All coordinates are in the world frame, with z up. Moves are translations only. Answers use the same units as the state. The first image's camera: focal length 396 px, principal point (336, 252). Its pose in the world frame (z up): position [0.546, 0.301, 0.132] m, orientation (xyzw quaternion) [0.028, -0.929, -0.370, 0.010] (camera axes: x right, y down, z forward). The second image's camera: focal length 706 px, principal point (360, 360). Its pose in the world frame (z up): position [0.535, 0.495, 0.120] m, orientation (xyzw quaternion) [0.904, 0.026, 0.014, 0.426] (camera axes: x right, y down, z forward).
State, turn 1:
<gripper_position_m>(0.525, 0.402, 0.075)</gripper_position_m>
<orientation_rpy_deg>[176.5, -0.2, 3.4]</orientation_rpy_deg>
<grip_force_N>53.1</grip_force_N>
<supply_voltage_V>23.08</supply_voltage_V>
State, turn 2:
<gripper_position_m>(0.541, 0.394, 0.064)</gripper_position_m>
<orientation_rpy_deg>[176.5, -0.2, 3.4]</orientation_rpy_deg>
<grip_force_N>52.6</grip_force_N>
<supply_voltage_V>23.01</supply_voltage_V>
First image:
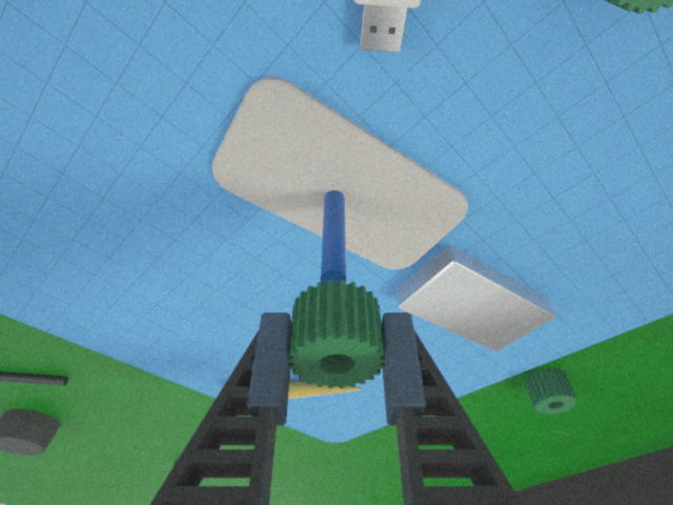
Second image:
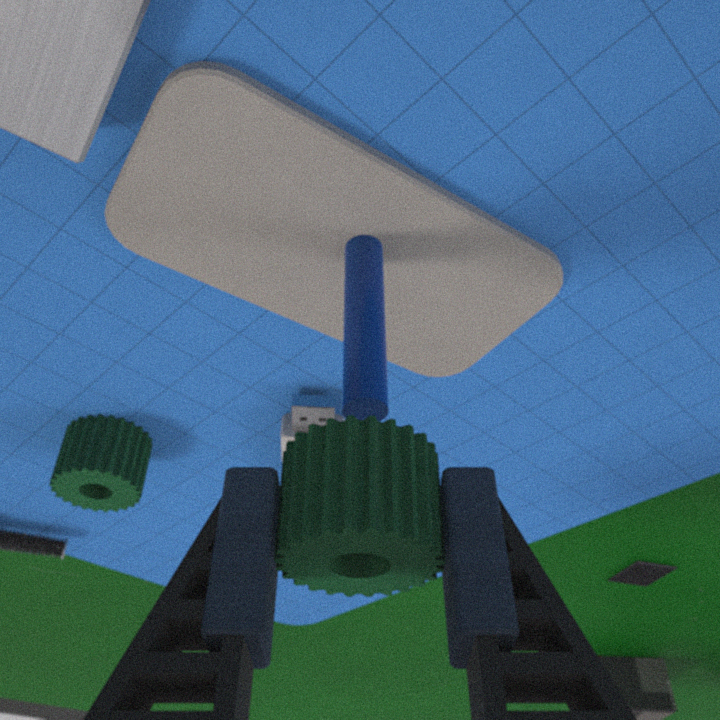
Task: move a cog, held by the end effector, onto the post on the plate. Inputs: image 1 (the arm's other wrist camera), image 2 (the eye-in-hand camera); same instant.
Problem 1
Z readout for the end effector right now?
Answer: 0.064 m
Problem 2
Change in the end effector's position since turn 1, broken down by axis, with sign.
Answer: (0.016, -0.008, -0.011)
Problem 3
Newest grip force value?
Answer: 52.6 N
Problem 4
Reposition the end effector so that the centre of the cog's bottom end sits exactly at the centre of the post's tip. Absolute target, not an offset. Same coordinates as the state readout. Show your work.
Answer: Now at (0.541, 0.394, 0.064)
Move by (0.001, -0.001, -0.011)
x: 0.541 + 0.001 = 0.542
y: 0.394 - 0.001 = 0.393
z: 0.064 - 0.011 = 0.053
Final answer: (0.542, 0.393, 0.053)
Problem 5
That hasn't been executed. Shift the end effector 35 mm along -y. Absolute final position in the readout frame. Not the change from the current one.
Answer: (0.541, 0.359, 0.064)
